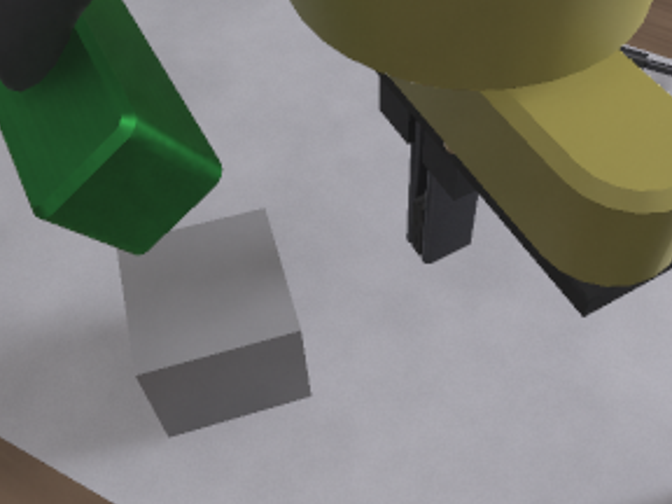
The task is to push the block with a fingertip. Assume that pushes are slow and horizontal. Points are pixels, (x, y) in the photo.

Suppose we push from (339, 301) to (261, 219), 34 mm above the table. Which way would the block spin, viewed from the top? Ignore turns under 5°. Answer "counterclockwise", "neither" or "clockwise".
counterclockwise
